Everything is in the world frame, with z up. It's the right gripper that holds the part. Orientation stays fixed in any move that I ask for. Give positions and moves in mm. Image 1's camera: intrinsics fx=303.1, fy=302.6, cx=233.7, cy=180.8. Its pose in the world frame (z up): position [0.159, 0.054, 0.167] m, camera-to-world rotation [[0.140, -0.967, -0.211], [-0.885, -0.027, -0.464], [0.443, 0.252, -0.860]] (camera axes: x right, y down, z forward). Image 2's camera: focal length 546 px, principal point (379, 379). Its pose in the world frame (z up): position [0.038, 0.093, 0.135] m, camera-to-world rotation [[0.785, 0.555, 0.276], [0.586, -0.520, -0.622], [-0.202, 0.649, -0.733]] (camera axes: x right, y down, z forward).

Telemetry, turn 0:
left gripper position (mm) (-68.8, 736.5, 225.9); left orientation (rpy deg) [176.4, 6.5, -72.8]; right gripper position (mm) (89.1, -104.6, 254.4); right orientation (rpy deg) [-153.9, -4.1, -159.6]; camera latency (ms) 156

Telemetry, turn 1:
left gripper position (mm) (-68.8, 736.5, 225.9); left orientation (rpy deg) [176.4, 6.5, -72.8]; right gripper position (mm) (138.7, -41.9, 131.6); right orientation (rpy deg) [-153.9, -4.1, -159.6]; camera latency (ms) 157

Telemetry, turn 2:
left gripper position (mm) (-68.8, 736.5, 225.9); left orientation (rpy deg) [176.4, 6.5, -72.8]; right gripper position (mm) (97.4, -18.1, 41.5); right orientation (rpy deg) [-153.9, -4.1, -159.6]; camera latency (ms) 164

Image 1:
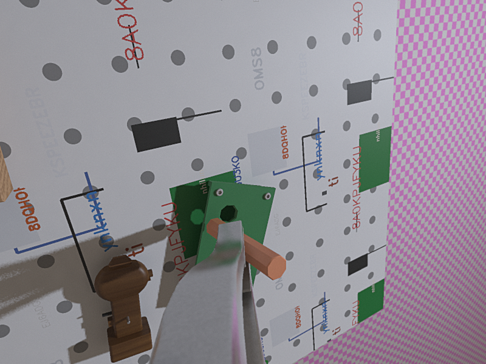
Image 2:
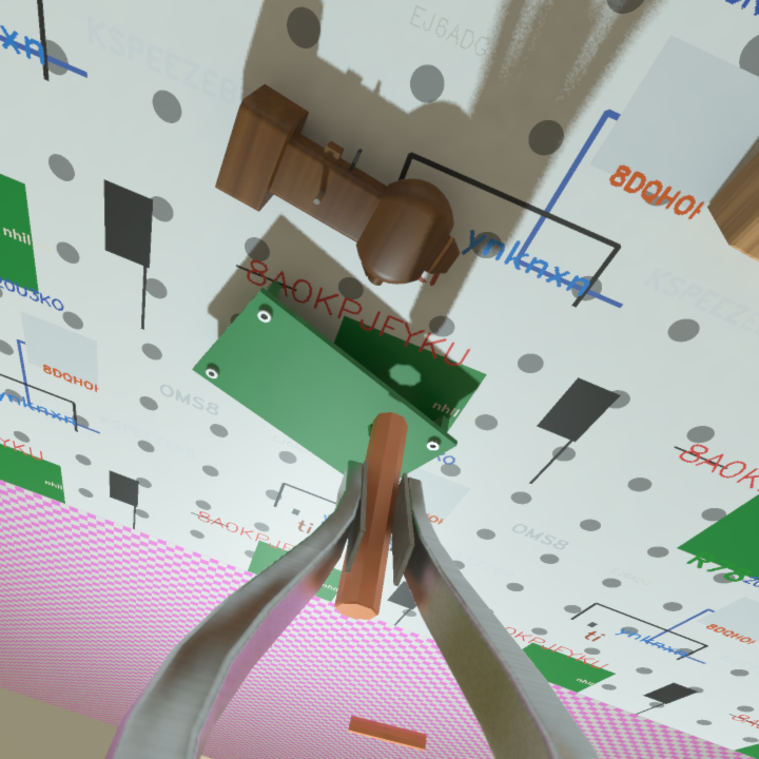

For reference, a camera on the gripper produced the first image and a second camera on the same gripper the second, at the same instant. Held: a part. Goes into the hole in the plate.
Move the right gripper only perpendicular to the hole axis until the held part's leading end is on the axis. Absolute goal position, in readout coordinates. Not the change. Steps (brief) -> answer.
Now at (97.4, -18.1, 41.5)
Move by (4.9, -11.4, 0.0)
x: 97.4 + 4.9 = 102.3
y: -18.1 - 11.4 = -29.5
z: 41.5 + 0.0 = 41.5
=> (102.3, -29.5, 41.5)
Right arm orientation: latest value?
[-153.9, -4.1, -159.6]
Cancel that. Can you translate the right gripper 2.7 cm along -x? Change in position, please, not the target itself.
(-27.0, 0.0, 0.0)
